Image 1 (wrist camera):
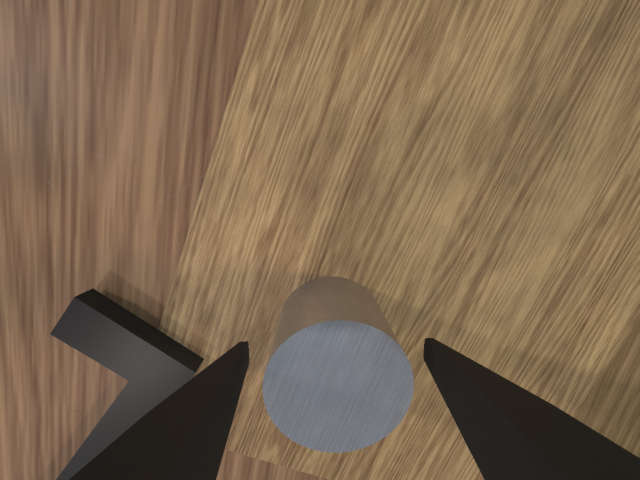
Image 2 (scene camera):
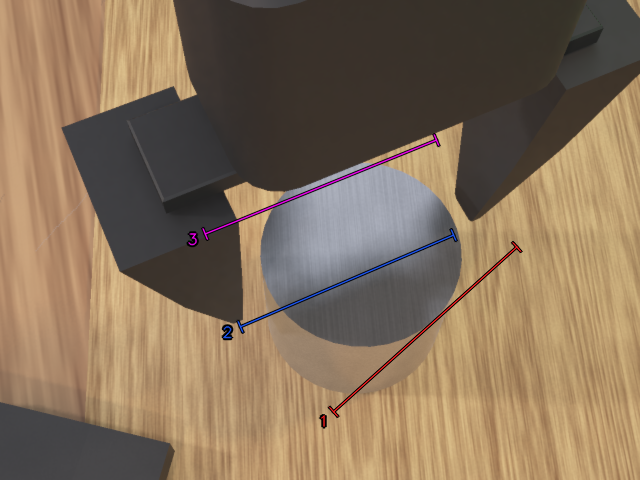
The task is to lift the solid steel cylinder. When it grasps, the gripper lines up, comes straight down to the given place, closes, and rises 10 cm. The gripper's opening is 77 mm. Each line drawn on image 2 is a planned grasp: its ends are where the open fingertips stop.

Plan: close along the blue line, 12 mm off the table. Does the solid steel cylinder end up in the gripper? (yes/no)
yes
